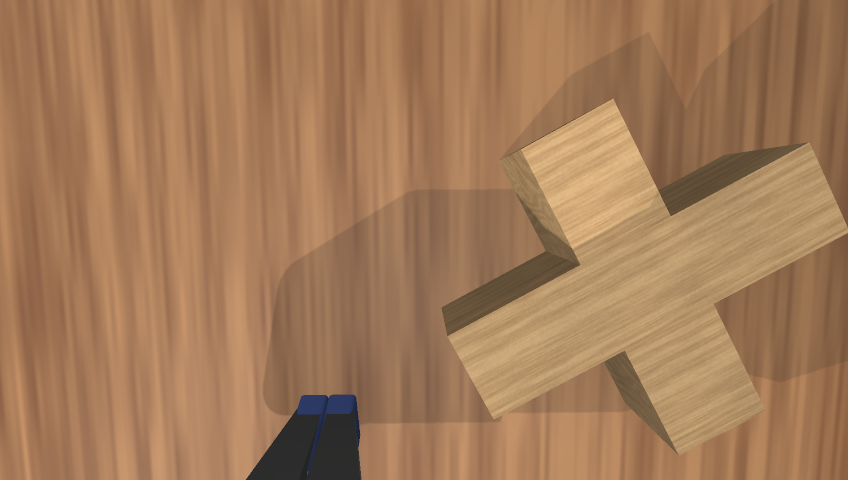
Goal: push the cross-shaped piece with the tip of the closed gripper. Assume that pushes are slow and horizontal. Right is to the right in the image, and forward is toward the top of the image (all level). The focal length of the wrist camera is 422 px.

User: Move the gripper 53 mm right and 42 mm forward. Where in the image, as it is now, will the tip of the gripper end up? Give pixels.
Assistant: (496, 286)

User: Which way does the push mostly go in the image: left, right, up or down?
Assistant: right

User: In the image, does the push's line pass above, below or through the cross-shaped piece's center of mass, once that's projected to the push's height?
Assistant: Above it

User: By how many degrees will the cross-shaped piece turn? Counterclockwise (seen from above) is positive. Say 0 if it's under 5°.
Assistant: -10

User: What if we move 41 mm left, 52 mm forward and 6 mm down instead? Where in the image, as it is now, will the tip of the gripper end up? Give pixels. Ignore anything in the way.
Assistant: (205, 255)

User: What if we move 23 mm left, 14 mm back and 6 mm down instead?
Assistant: (268, 445)
